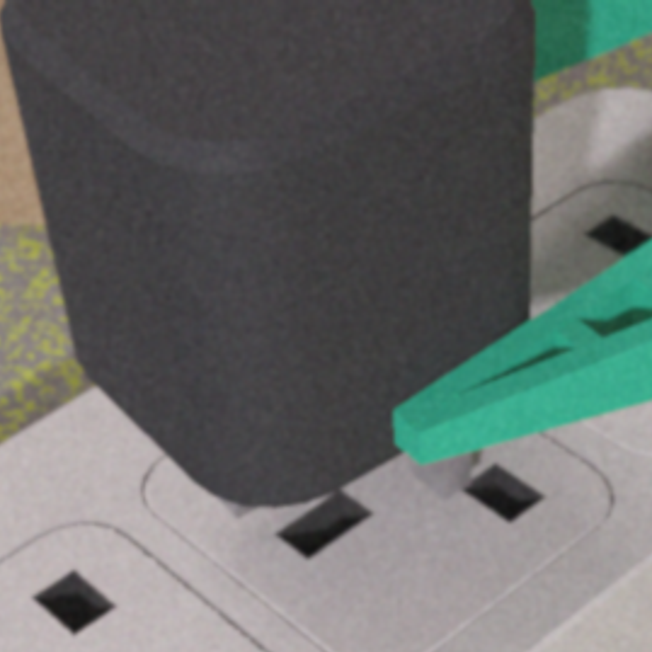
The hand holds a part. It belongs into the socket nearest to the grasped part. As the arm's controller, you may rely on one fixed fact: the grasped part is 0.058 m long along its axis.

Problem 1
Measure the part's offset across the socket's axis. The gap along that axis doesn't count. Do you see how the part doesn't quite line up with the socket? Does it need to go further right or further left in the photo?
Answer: It needs to go further right.
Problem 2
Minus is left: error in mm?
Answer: -6.4 mm
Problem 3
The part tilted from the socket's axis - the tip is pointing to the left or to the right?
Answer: left
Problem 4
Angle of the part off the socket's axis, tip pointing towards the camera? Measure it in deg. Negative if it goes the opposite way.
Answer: -1
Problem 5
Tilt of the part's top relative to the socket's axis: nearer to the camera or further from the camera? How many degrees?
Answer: 1 degree nearer
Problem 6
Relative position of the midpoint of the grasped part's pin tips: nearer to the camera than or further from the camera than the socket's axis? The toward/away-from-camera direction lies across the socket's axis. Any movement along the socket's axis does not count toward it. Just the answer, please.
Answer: further
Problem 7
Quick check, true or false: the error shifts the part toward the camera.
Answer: False
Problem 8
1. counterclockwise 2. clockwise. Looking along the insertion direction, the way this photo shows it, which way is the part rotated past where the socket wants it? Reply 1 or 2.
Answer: 2
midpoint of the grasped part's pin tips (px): [313, 464]
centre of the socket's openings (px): [374, 489]
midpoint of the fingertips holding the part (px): [274, 318]
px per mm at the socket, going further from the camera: 6.2
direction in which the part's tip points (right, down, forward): [0.04, 0.66, 0.75]
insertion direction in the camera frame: [0.07, 0.67, 0.74]
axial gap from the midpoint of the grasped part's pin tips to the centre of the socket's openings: 3.0 mm
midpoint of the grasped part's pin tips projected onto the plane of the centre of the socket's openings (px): [316, 484]
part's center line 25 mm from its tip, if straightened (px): [286, 287]
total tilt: 2 degrees
